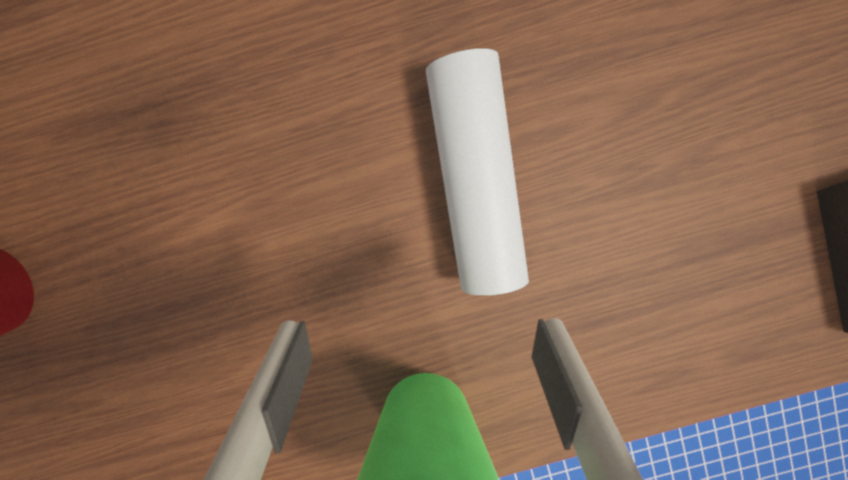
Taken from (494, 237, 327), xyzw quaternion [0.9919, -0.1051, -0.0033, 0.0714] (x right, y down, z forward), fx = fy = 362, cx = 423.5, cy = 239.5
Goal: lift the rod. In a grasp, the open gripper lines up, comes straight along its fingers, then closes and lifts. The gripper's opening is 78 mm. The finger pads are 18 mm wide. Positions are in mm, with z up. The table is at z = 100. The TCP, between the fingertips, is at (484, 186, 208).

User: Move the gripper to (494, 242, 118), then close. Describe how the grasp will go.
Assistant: A finger hits the rod on the way in.

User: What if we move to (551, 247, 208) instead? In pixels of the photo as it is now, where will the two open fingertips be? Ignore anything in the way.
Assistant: (465, 119) and (709, 117)

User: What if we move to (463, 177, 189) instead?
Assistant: (279, 353) and (473, 351)

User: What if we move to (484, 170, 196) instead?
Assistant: (329, 366) and (531, 364)

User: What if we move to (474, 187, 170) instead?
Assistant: (312, 307) and (486, 305)
